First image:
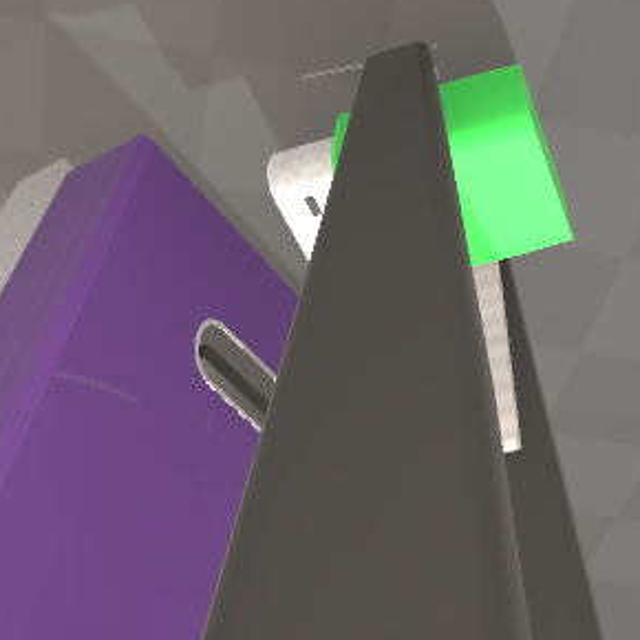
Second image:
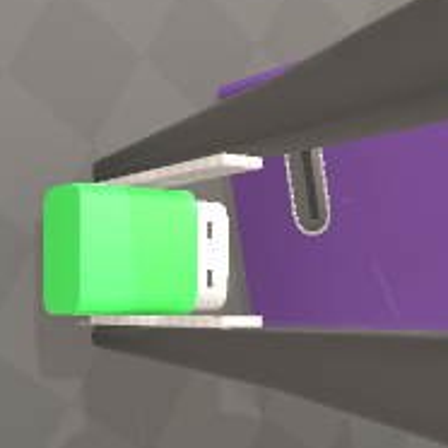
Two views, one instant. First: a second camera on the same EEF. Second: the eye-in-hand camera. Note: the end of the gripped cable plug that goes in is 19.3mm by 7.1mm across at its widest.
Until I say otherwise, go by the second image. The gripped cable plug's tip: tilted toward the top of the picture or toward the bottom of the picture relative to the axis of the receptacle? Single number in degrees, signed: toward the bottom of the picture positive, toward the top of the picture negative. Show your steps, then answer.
Tip at (215, 256)
30 mm back along its center line: (72, 250)
If it were straight, that would be at (76, 286)
The difference has a component of 36.6 px toward the top of the picture
At about 6.08 px/mm, that's 36.6 / 6.08 = 6.0 mm
Its back end leans asin(6.0 / 30) = 12° that way, so its tip points toward the bottom of the picture
Answer: 12
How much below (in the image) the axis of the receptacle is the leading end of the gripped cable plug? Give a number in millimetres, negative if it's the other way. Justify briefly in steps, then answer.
Tip at (215, 256), receptacle at (306, 176)
Gap along the axis ≈ 13.6 mm
Pushed straight in, it lands at (269, 243)
Its miss has a component of 59.0 px toward the bottom of the picture
Scale that way ≈ 5.49 px/mm
Offset = 59.0 / 5.49 = 10.7 mm
Answer: 10.7
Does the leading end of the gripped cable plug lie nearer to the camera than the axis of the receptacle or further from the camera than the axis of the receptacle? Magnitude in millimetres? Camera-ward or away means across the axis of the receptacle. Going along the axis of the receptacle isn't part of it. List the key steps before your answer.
The second image: tip at (215, 256), receptacle at (306, 176)
The first image: tip at (298, 219), receptacle at (249, 384)
Let g be the gap along the axis, d the offset away from the second image's camera, and s the offset downward in the second image
s ≈ 10.8 mm
In the second image it looks 17.5 mm out along the axis: 0.69 g + 0.72 d - 0.03 s = 17.5
In the first image it looks -16.0 mm across the axis (down is positive): -0.73 d - 0.68 s = -16.0
Solving: g = 13.5 mm, d = 11.9 mm
Answer: 11.9 mm further
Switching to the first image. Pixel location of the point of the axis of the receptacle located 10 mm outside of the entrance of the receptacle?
(316, 357)
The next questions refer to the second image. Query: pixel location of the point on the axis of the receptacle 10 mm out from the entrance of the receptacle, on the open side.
(264, 183)
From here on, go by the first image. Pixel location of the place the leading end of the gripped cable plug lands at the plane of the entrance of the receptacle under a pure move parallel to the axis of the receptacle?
(212, 260)
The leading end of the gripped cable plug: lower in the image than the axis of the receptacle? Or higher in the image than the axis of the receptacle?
Higher
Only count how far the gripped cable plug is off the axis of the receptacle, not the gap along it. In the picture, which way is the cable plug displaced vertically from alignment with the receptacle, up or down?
Up
